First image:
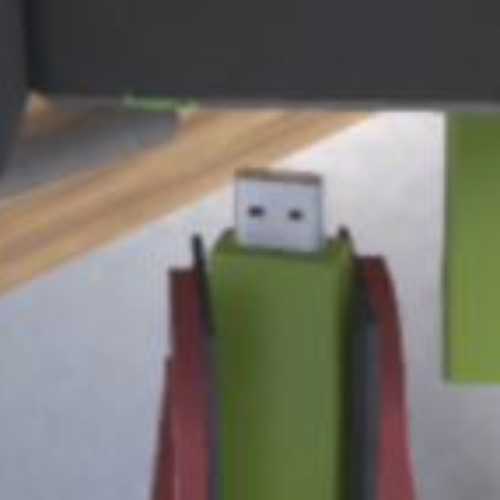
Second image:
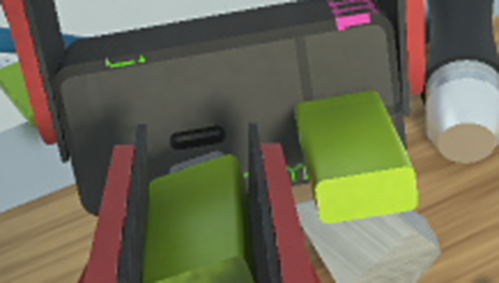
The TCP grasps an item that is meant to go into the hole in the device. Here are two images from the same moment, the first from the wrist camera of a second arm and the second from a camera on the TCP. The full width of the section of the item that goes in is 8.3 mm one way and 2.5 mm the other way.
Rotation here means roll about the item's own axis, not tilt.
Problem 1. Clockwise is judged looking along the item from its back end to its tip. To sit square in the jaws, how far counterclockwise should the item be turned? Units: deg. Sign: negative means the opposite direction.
-20
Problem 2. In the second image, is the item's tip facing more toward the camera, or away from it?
away
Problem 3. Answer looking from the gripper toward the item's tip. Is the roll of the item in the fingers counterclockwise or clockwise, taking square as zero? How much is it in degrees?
counterclockwise, 20 degrees
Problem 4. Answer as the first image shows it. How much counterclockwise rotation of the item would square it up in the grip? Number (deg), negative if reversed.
20
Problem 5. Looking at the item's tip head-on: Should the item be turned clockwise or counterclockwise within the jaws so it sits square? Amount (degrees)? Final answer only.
counterclockwise, 20 degrees
